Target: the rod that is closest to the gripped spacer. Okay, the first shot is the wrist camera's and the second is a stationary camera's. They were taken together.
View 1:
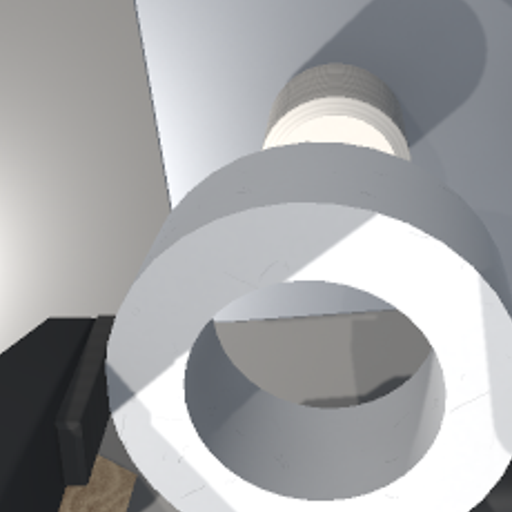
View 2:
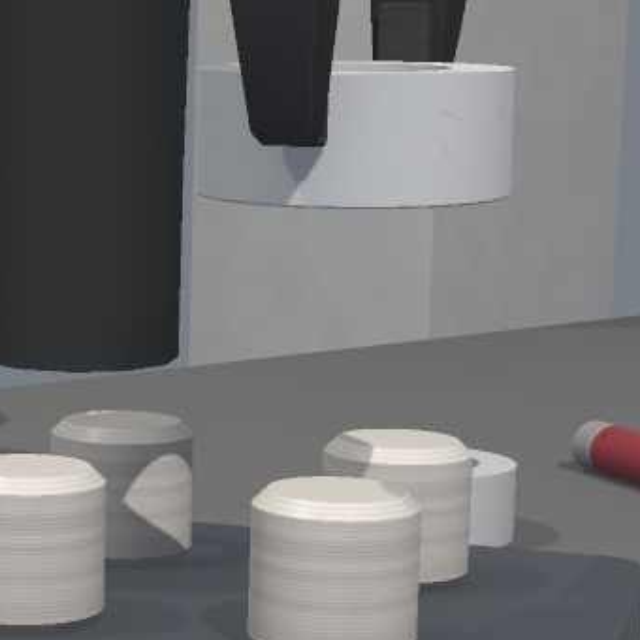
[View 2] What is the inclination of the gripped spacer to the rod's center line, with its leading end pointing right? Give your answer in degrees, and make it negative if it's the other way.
+1
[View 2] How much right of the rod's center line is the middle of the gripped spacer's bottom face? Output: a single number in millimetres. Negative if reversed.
+0.5
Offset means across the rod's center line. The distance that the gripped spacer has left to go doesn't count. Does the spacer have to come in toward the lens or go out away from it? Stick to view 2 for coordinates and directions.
out
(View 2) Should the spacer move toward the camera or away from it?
away
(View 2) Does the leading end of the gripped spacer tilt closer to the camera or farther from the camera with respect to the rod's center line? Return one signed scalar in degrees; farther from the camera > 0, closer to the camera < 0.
+3
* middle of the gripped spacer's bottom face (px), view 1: [324, 313]
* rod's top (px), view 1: [335, 174]
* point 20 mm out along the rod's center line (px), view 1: [334, 235]
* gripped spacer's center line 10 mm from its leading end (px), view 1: [318, 364]
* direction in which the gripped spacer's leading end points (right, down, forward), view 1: [0.08, -0.41, 0.91]
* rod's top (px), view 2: [336, 489]
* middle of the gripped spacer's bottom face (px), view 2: [351, 192]
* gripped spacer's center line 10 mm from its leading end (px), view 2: [352, 111]
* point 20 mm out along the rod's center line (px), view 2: [342, 334]
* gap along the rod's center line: 37.9 mm
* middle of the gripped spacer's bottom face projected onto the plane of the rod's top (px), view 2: [340, 490]
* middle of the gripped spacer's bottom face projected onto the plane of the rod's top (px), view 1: [329, 180]
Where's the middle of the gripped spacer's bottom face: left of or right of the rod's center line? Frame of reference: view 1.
left
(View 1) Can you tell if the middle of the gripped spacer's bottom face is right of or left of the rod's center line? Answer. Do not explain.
left
